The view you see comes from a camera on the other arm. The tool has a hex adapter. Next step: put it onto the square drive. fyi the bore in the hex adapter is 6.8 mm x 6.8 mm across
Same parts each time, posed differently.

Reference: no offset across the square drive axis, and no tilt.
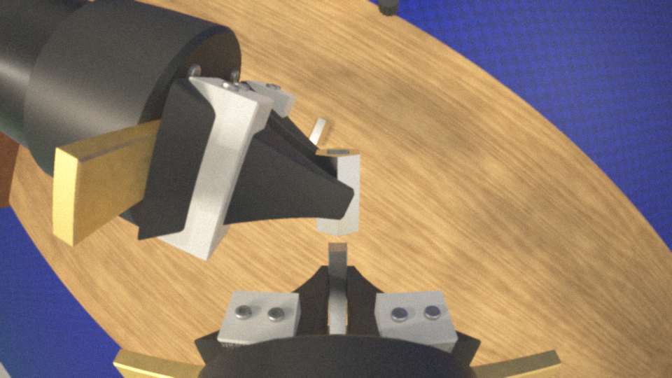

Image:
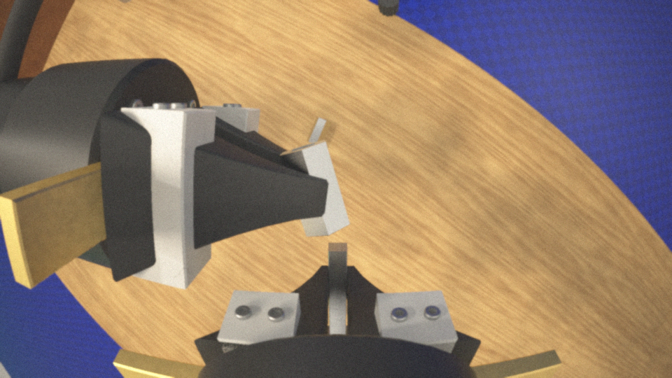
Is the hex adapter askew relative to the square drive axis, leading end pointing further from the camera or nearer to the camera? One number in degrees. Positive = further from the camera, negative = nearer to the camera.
-4

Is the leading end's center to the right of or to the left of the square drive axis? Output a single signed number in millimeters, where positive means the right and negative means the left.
-3.0

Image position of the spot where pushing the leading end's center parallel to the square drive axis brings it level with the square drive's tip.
[328, 259]

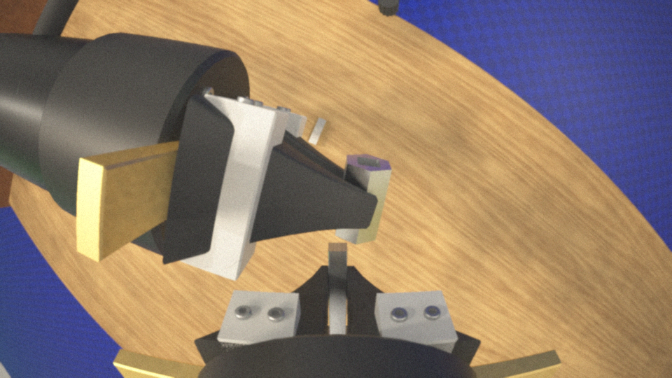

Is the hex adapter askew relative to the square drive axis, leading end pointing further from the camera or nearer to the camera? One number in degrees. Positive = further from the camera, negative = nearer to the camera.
7

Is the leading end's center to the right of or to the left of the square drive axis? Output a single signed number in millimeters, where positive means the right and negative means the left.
5.6

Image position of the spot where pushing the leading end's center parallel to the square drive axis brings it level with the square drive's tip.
[354, 246]

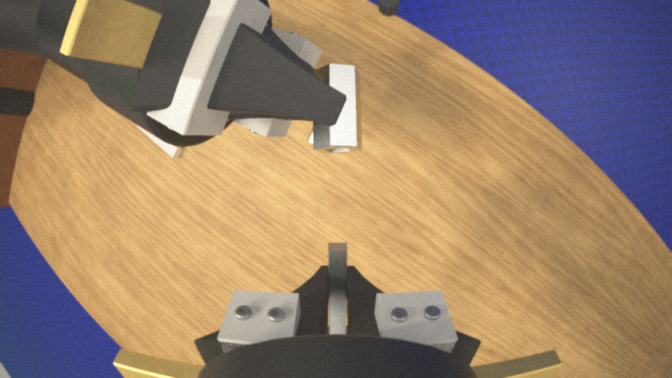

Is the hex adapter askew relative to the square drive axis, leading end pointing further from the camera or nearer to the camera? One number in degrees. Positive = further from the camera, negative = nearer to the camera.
-20

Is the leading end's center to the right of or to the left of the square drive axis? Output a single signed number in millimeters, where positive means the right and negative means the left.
0.0

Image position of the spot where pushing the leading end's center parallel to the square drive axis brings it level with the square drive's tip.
[337, 249]

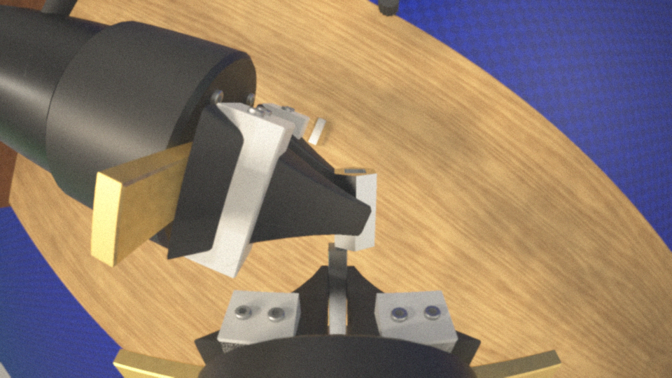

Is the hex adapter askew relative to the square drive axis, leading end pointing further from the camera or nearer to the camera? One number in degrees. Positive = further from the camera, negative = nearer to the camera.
-3

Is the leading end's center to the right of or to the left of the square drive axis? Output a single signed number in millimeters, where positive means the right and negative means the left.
5.4

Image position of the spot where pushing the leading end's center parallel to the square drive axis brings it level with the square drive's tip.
[354, 243]

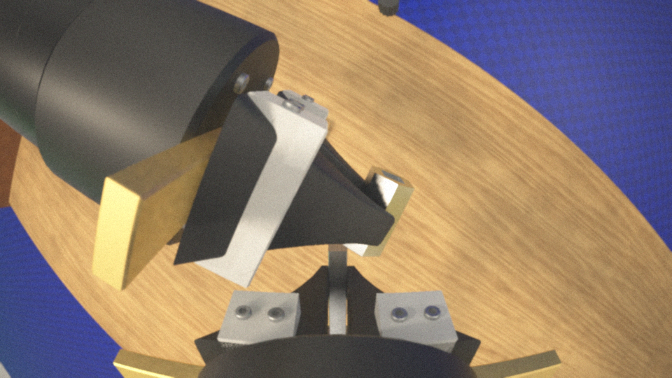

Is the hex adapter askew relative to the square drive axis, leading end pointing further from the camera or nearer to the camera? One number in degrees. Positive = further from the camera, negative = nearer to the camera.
0

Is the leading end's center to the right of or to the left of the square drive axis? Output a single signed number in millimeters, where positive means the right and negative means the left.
7.1

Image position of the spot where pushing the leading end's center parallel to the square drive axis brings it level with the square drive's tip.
[359, 252]

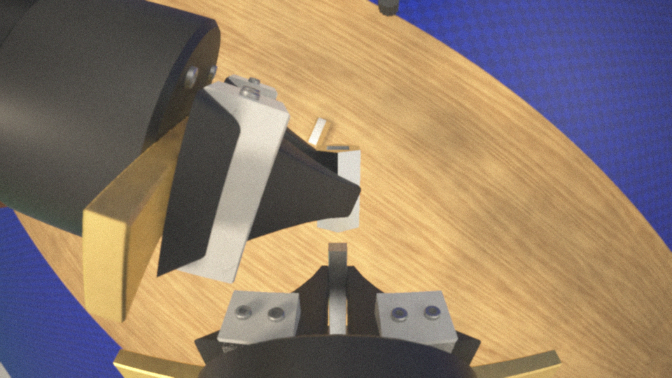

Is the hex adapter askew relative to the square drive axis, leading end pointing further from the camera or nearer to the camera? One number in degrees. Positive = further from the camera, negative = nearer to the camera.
0

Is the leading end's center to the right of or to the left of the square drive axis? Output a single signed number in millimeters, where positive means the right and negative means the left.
0.1

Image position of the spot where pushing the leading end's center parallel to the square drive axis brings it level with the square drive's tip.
[338, 246]

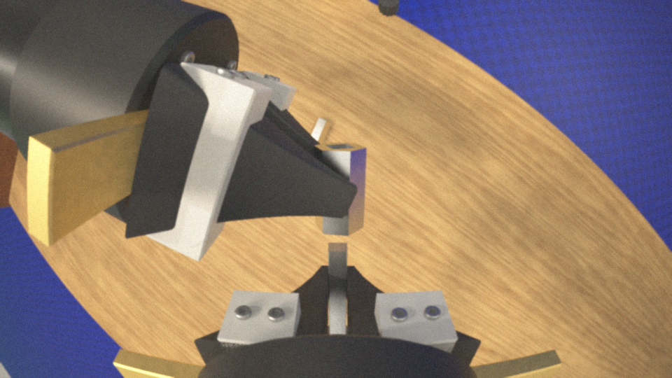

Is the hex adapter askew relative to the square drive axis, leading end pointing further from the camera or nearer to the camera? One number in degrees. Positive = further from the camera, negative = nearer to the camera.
0

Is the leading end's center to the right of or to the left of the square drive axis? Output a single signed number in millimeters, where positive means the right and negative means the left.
0.4

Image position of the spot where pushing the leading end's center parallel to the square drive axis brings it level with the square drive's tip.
[339, 254]
